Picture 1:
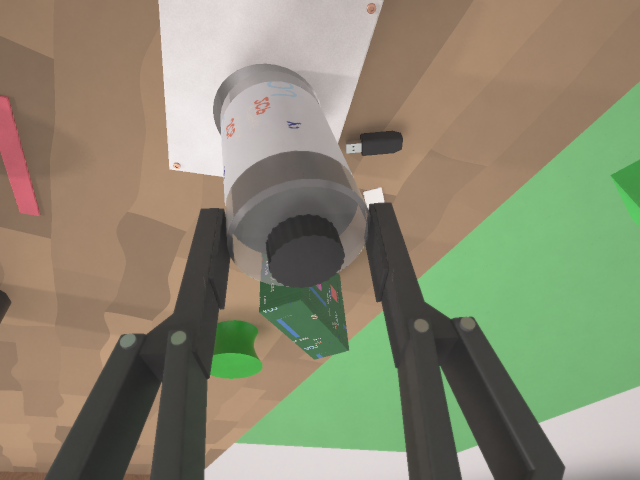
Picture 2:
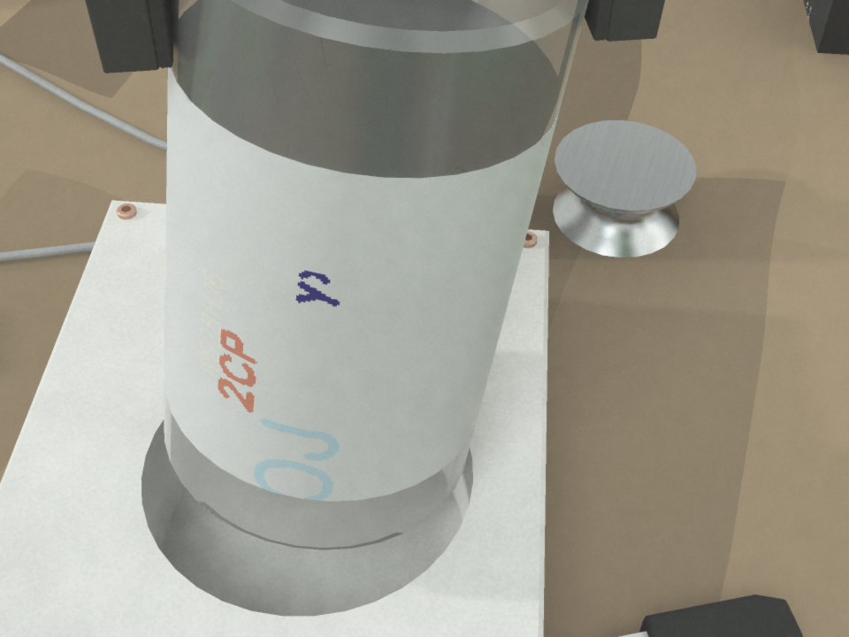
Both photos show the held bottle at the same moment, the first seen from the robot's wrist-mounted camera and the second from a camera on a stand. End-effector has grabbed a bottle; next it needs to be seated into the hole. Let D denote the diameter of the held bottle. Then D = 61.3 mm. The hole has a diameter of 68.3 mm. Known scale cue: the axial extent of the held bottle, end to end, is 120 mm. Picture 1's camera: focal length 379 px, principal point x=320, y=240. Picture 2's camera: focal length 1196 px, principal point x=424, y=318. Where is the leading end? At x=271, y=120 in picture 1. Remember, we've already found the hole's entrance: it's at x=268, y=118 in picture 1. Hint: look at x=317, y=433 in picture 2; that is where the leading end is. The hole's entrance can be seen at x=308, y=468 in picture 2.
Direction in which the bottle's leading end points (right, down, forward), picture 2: [-0.15, 0.74, 0.66]
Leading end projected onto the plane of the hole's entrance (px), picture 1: x=271, y=114
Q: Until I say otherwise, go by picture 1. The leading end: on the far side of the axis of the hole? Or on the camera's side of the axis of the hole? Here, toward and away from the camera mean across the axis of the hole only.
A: Camera's side
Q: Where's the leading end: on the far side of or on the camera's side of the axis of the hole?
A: Camera's side
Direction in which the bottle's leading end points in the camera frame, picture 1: [-0.21, -0.69, 0.69]
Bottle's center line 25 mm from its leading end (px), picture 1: x=276, y=141
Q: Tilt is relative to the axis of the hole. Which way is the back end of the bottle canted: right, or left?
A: It's canted right.
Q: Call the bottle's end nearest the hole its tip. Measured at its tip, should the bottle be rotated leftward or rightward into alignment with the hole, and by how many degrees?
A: Rightward, 8°
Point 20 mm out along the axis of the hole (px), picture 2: x=303, y=407
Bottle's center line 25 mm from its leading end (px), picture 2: x=329, y=344
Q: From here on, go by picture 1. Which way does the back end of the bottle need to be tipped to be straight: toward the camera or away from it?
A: The back end needs to be tipped away from the camera.
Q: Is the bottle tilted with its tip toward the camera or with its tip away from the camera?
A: It's tilted 5° with its tip away from the camera.
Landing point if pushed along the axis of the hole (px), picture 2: x=319, y=456
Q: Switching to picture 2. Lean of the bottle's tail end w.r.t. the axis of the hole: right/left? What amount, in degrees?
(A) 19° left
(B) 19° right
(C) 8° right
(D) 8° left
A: C
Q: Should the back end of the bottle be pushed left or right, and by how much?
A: Left, 8°
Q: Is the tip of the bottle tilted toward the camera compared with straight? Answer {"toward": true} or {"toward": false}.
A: {"toward": true}
